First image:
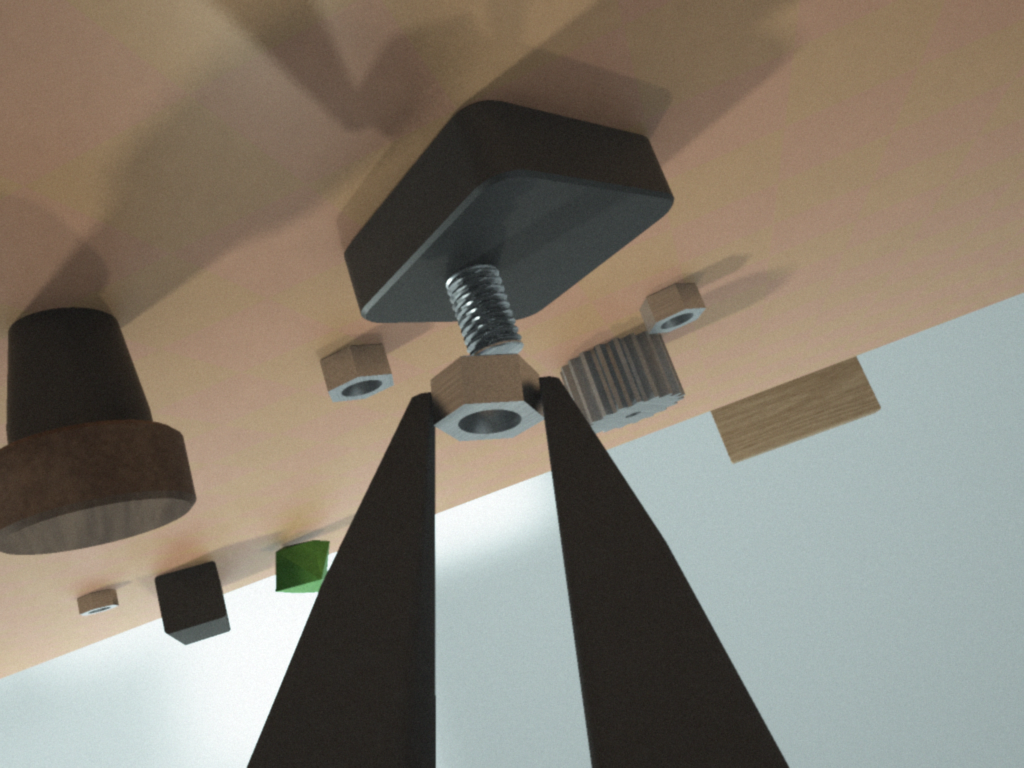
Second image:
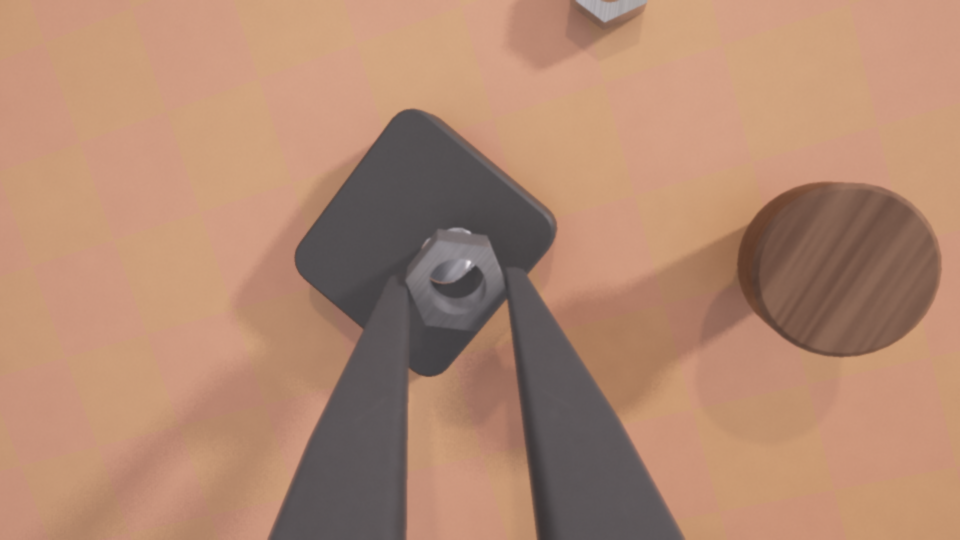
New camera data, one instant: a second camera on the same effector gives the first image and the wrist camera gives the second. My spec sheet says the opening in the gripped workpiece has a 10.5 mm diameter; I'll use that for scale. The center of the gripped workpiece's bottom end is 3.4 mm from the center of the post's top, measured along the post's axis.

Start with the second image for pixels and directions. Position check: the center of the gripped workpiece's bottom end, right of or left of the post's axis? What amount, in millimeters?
Right, 3.3 mm

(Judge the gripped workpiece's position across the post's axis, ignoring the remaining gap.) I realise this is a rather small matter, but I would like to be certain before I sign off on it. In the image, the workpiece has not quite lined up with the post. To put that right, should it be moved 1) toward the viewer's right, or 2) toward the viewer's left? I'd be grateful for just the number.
2

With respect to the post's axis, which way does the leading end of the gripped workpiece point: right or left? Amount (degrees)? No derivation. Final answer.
Left, 12 degrees

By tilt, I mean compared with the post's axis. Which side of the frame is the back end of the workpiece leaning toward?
Right

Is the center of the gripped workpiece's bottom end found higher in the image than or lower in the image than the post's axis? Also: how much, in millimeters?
Lower, 2.0 mm

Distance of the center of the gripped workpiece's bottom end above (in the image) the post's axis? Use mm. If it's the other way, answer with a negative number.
-2.0

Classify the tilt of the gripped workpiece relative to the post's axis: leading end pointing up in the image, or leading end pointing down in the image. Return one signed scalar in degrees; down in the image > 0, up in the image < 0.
-9

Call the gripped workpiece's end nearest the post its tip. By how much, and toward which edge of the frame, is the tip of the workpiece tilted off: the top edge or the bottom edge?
9° toward the top edge
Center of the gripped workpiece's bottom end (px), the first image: (485,375)
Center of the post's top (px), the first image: (498,355)
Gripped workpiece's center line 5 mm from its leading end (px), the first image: (488,402)
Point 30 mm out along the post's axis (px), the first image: (555,522)
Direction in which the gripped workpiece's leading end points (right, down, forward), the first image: [-0.11, -0.90, 0.41]
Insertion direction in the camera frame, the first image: [-0.31, -0.91, 0.26]
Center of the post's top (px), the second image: (443,259)
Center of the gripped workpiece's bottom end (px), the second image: (456,272)
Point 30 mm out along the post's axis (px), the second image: (401,285)
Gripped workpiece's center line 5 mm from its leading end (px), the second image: (456,280)
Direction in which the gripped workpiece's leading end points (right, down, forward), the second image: [-0.05, -0.30, 0.95]
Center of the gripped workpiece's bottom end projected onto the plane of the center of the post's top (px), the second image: (459,269)
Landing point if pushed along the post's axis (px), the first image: (479,357)

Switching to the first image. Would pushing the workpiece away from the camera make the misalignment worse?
No
